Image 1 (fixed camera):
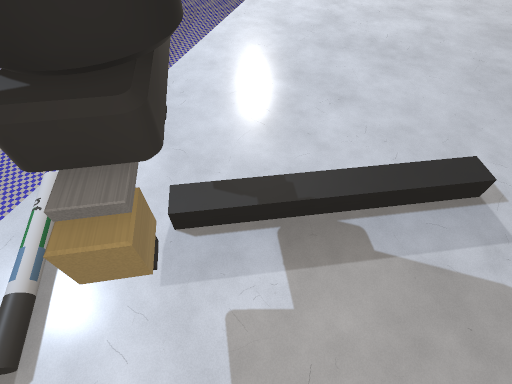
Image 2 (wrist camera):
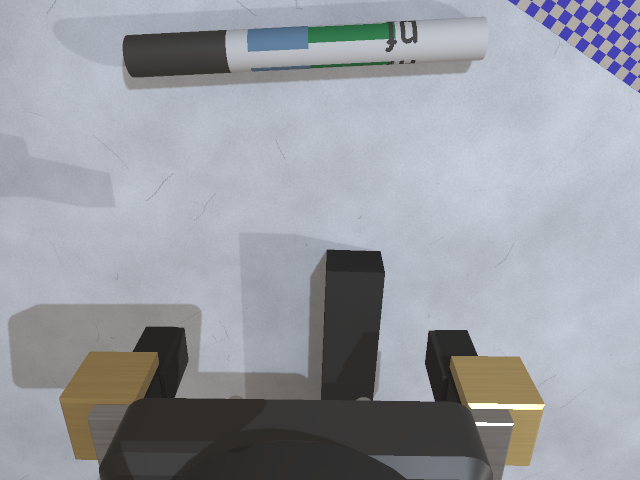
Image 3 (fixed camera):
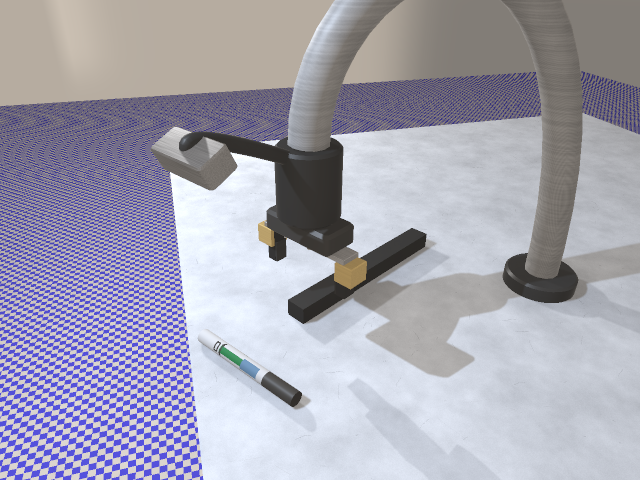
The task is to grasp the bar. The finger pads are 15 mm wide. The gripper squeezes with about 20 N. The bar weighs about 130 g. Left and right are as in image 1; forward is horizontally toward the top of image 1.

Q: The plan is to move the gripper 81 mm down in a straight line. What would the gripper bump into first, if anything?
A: The table
